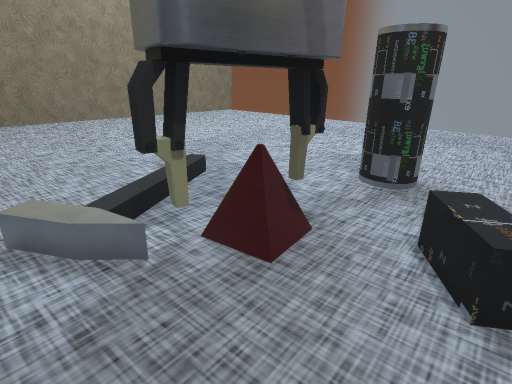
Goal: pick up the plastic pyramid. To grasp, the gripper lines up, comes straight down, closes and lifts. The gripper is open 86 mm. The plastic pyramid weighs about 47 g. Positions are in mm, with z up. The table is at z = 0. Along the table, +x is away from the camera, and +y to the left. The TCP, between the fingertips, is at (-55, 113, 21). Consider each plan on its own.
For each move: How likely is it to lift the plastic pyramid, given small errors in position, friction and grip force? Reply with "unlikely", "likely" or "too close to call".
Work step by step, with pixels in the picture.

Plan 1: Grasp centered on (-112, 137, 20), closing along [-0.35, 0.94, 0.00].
Open fingertips: (98, 241) and (271, 217)
Their height above the table: 20 mm
Way in: a finger hits the plastic pyramid at (269, 201).
Answer: unlikely

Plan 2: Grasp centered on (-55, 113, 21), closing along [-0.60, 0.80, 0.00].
Open fingertips: (185, 202) and (292, 179)
Their height above the table: 21 mm
Way in: clear.
The fingers overlap it by 6 mm from their tips.
They only catch its edge, so the first finger pushes it aside.
Answer: unlikely
